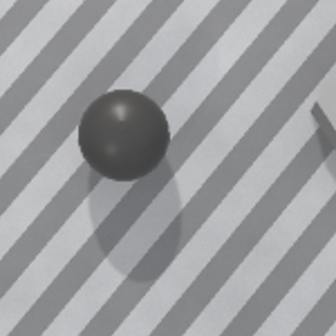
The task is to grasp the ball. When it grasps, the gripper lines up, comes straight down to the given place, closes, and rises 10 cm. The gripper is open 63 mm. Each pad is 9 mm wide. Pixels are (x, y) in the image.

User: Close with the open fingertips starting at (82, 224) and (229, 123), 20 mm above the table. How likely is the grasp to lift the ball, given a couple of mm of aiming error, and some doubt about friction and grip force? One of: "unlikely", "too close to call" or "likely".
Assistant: unlikely
